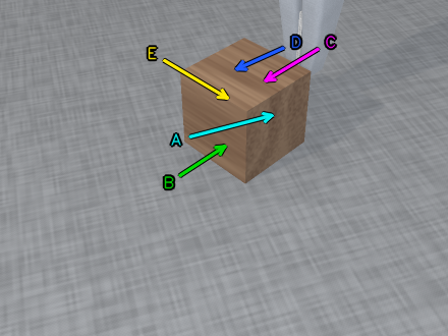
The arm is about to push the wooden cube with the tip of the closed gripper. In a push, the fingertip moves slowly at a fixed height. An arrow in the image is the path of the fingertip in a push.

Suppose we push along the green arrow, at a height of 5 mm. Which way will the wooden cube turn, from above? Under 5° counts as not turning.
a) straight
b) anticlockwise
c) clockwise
a
